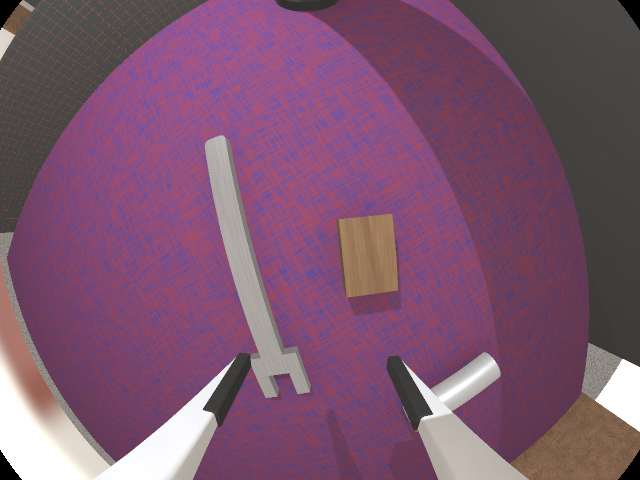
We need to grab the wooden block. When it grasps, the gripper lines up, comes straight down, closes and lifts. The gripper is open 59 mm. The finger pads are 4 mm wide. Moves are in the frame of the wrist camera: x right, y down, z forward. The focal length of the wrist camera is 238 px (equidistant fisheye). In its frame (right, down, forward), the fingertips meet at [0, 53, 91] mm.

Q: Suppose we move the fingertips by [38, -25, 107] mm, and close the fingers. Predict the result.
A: It's held firmly, and lifts cleanly.
